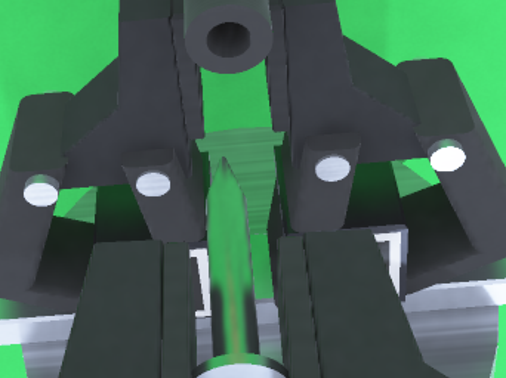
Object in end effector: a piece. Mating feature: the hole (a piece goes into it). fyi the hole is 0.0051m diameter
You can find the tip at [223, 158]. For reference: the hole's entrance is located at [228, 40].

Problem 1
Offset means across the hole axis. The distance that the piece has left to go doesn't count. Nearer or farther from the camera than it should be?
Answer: farther

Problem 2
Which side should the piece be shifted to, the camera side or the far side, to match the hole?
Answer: The camera side, 4.1 mm.
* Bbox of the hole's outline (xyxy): [206, 22, 251, 57]
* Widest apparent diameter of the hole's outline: 46 px
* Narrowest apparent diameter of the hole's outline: 35 px
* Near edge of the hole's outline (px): [227, 22]
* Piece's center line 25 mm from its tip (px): [237, 370]
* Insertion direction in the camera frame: [-0.02, -0.58, 0.81]
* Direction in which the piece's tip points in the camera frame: [-0.02, -0.58, 0.81]
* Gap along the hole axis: 14.4 mm
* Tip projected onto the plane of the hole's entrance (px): [216, 69]
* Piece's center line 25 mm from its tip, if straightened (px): [237, 370]
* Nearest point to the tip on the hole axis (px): [236, 128]
